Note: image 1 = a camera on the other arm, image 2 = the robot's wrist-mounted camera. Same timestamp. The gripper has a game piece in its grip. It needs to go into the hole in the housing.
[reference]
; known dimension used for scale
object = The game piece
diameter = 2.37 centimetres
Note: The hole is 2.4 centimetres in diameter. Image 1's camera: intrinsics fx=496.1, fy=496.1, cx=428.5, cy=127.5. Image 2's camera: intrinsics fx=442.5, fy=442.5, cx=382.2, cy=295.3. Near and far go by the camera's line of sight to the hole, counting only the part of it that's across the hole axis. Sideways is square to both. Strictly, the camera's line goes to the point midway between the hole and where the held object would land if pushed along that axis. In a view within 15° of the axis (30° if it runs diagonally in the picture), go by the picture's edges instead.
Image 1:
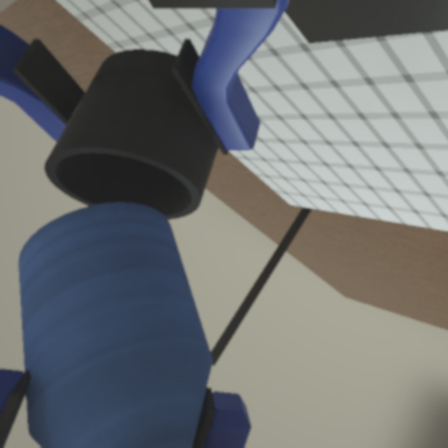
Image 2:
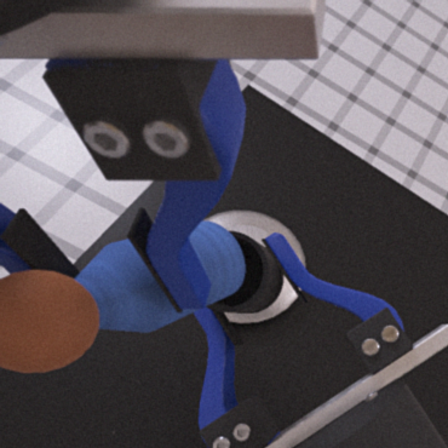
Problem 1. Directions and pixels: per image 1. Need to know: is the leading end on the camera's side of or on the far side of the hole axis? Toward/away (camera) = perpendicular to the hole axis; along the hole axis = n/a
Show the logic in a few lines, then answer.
Image 1: leading end at (101, 247), hole at (126, 187)
Image 2: leading end at (214, 259), hole at (227, 271)
Let g be the gap along the axis, d the offset away from image 1's camera, and s the offset to the right in image 1
s ≈ 0.1 mm
In image 1 it looks 11.4 mm out along the axis: 0.9 g + 0.43 d = 11.4
In image 2 it looks -2.3 mm across the axis (down is positive): -0.96 d + 0.28 s = -2.3
Solving: g = 11.5 mm, d = 2.4 mm
Final answer: Far side
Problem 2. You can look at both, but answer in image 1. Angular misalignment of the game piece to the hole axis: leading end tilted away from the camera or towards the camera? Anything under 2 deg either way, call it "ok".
Away
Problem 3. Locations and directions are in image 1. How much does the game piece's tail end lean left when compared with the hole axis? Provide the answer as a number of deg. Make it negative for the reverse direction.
-23
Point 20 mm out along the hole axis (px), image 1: (82, 289)
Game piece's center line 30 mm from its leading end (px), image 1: (129, 398)
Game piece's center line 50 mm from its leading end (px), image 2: (44, 319)
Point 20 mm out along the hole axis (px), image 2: (203, 263)
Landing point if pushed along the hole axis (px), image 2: (227, 263)
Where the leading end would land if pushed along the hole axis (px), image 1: (124, 193)
